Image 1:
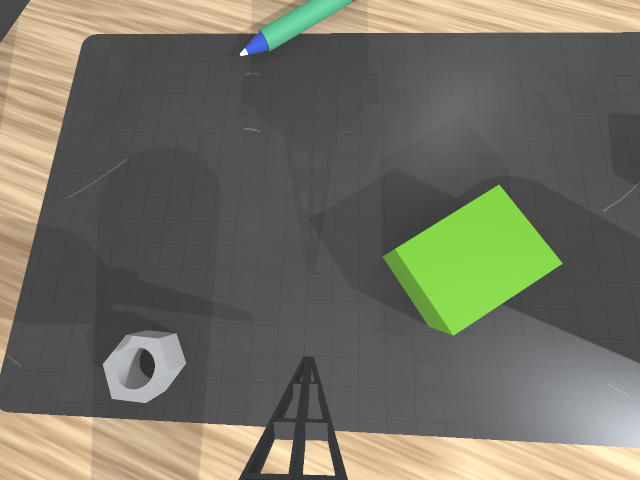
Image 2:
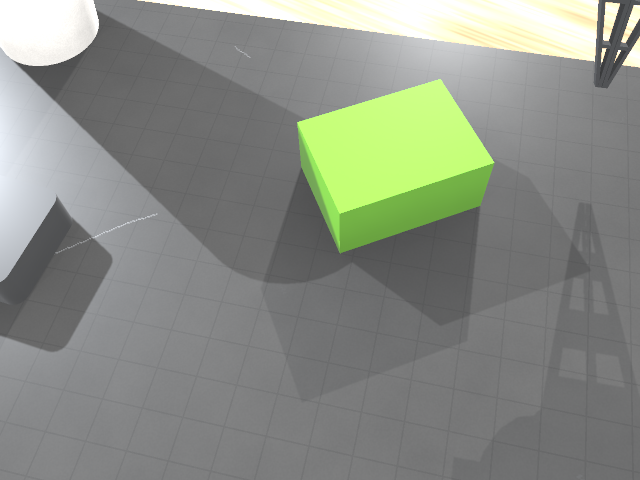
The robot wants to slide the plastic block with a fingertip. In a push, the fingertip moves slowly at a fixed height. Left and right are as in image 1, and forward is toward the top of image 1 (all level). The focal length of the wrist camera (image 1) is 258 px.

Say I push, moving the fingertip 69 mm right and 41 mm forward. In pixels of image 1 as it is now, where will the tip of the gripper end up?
(441, 276)

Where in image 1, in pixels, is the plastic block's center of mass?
(462, 259)

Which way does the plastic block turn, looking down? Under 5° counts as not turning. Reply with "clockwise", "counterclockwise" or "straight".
straight

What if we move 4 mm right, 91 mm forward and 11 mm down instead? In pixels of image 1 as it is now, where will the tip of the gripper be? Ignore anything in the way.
(317, 194)

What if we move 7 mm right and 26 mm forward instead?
(323, 307)
